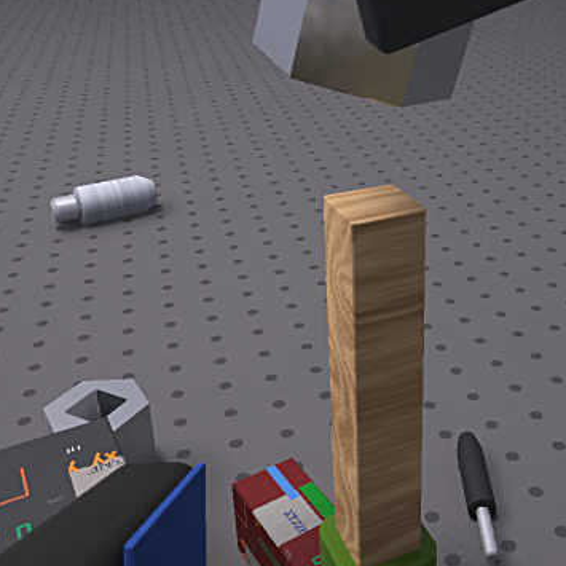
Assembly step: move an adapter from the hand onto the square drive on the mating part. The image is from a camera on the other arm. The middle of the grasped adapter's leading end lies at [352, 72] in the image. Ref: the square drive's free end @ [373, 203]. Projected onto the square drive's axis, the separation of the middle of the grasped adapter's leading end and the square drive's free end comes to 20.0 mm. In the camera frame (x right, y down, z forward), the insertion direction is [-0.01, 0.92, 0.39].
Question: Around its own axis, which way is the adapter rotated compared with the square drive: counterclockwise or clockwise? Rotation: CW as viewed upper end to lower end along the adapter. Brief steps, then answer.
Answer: Across its lower end, its midline runs from [258, 46] to [444, 98]
Matched to the square drive, that would run from [260, 58] to [433, 85]
So it's rolled about 27° clockwise
=> Clockwise
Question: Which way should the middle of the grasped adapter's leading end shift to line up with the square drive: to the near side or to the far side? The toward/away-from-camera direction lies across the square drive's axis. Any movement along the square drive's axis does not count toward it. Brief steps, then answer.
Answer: Lower end at [352, 72], square drive at [373, 203]
Gap along the axis ≈ 20.0 mm
Pushed straight on, it lands at [355, 194]
Its miss has a component of 8.7 px to the far side
Scale that way ≈ 2.36 px/mm
Offset = 8.7 / 2.36 = 3.7 mm
=> Near side
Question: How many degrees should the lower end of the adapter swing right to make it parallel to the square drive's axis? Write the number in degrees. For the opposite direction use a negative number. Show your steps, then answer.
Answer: Lower end at [352, 72]
10 mm back along its center line: [369, 7]
If it were straight, that would be at [351, 5]
The difference has a component of 17.7 px right
At about 6.81 px/mm, that's 17.7 / 6.81 = 2.6 mm
Its upper end leans asin(2.6 / 10) = 15° that way, so its lower end points left
=> 15
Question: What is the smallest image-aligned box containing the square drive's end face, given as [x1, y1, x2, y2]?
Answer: [321, 184, 428, 225]
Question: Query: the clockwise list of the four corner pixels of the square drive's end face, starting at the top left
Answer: [321, 196], [392, 184], [428, 210], [352, 225]
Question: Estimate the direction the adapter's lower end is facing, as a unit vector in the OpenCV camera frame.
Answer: [-0.27, 0.89, 0.36]
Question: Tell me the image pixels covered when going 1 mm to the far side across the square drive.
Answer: 2.4
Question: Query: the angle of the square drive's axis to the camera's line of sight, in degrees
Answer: 68
